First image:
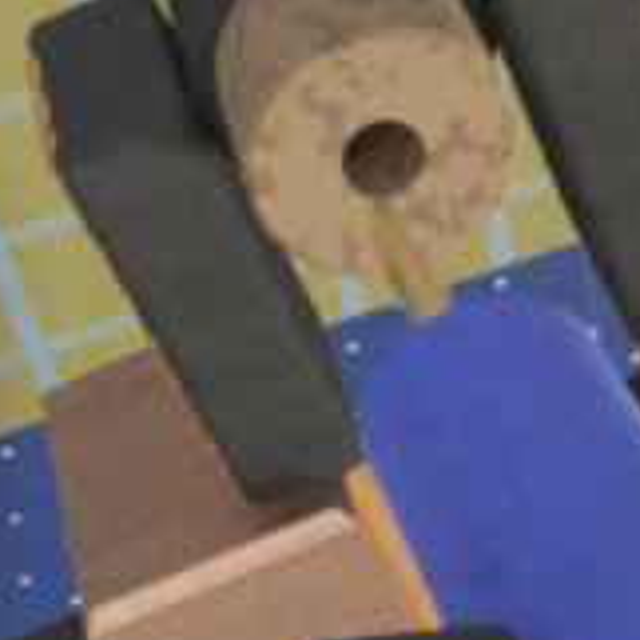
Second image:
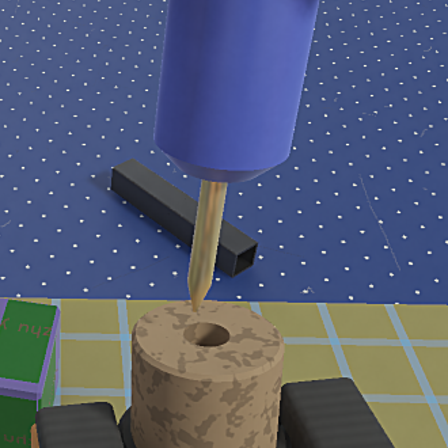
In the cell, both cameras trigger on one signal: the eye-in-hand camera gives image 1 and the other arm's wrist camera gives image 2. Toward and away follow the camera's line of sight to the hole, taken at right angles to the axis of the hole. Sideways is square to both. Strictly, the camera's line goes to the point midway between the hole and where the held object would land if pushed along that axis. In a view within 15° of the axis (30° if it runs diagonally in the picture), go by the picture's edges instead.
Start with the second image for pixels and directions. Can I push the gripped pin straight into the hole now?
Not yet. Swing the gripped pin's rear end 5 deg left and 4 deg farther from the camera, pivoting on its leading end. Shift the gripped pin 1.1 mm right. Then slide it straight in.
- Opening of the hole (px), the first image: (383, 158)
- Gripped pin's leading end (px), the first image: (372, 201)
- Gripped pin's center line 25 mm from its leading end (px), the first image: (553, 534)
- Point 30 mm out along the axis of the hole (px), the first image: (535, 529)
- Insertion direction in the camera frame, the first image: [-0.07, -0.40, 0.92]
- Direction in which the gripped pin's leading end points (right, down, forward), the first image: [-0.17, -0.44, 0.88]
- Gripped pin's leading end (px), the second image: (194, 311)
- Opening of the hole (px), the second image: (206, 334)
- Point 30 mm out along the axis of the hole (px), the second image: (220, 5)
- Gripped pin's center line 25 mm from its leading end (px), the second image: (235, 42)
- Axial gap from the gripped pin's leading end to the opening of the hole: 2.7 mm
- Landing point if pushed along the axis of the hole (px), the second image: (193, 337)
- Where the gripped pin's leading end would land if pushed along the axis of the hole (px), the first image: (361, 174)
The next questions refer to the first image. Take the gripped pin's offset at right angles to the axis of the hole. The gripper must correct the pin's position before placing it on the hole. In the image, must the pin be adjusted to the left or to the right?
To the right
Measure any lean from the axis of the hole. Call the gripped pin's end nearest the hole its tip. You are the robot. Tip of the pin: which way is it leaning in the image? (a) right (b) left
b
